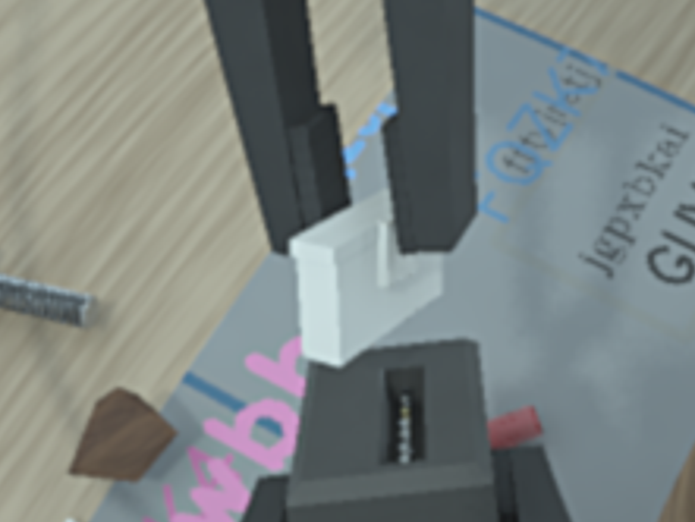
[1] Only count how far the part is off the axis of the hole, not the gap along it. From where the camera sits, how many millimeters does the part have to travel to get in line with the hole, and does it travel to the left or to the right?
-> 1.8 mm, to the right
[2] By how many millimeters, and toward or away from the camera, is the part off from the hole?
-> 3.9 mm away from the camera.
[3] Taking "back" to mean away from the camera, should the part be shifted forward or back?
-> forward
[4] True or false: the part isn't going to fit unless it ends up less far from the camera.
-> True
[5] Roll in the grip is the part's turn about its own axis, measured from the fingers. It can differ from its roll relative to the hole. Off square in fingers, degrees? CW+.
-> +15°
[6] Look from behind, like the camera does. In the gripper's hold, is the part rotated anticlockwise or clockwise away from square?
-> It's rotated clockwise by 15 degrees.
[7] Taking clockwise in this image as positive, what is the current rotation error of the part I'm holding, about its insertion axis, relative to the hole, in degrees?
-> +31°
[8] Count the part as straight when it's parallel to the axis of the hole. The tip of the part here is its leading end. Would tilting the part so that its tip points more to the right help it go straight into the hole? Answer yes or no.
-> yes
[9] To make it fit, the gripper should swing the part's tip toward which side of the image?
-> Right
